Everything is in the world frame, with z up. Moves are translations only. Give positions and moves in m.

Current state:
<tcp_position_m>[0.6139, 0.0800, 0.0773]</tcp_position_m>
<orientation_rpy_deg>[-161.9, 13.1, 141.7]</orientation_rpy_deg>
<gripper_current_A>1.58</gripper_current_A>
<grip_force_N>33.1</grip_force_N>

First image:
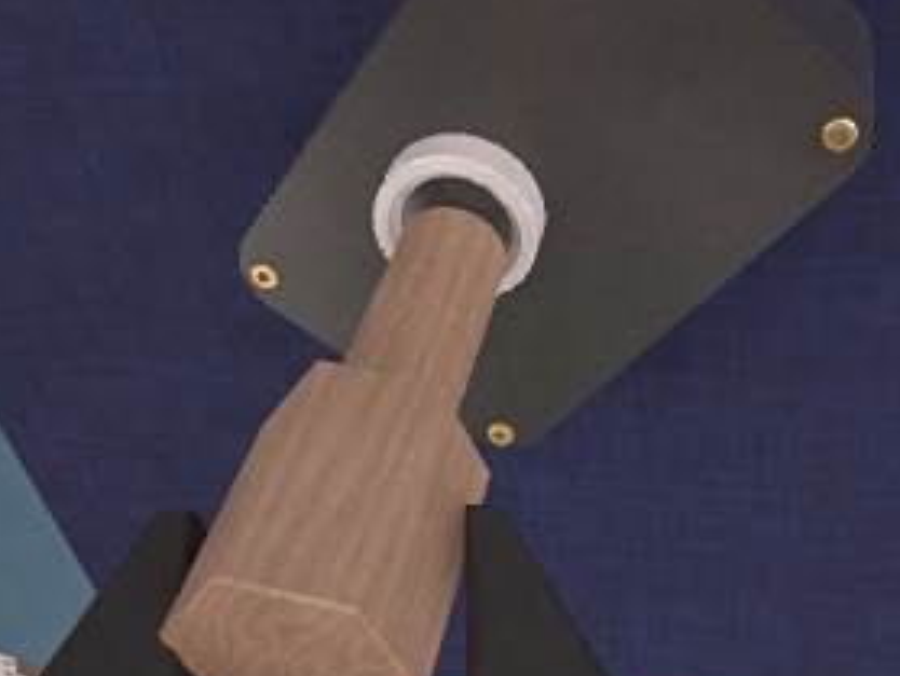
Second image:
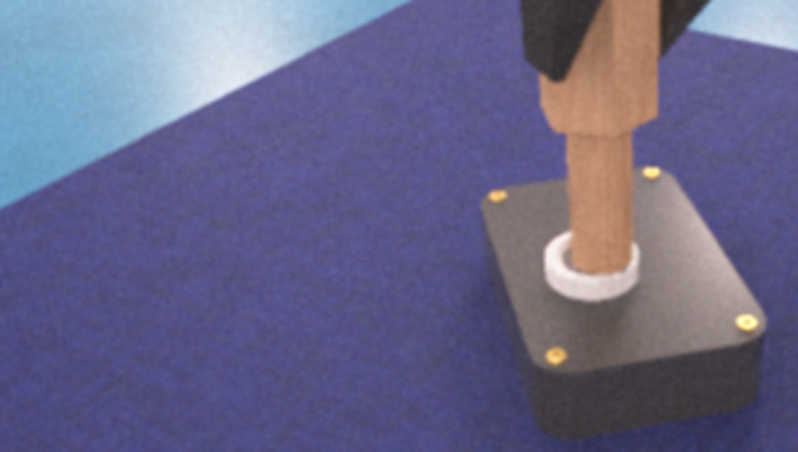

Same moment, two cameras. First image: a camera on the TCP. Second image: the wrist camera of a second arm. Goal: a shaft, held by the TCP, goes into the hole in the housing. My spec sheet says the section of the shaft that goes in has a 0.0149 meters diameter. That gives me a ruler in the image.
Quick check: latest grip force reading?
33.1 N
